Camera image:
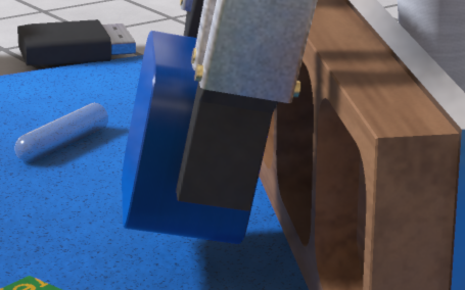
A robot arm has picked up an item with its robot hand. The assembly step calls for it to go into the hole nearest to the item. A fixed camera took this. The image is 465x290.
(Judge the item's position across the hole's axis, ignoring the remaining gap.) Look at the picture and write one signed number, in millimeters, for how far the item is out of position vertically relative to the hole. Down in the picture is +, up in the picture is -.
+1.4 mm
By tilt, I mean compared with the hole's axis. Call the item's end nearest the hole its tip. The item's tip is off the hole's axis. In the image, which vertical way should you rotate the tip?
Up
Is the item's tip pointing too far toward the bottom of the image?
Yes
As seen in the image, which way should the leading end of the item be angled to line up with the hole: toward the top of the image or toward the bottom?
top
